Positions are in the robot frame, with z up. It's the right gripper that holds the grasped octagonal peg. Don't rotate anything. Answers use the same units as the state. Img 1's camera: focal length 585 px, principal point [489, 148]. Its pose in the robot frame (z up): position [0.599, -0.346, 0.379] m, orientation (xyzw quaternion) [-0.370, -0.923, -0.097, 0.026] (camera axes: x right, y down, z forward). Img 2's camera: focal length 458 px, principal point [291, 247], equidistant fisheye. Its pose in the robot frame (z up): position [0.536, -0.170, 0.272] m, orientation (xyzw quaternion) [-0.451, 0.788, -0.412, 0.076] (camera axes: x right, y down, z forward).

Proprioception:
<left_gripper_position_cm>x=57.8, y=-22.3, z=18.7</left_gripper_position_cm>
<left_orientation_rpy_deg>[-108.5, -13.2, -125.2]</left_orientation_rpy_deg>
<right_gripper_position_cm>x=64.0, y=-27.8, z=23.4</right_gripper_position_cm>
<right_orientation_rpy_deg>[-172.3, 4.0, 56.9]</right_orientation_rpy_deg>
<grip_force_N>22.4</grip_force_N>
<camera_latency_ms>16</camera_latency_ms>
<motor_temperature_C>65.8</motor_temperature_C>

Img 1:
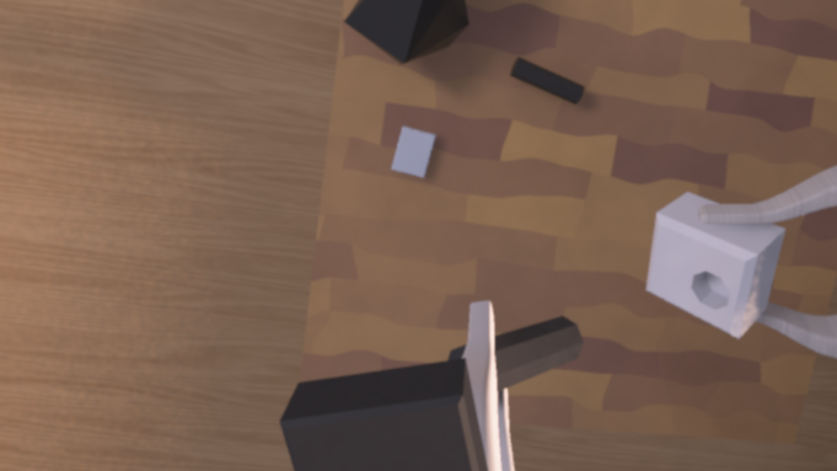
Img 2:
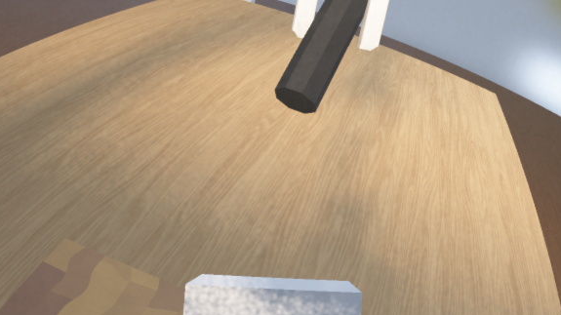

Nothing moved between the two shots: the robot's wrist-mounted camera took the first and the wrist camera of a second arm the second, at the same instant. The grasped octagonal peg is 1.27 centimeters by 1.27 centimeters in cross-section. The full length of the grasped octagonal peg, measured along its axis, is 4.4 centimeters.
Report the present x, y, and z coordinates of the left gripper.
x=57.8, y=-22.3, z=18.7
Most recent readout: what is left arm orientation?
[-108.5, -13.2, -125.2]
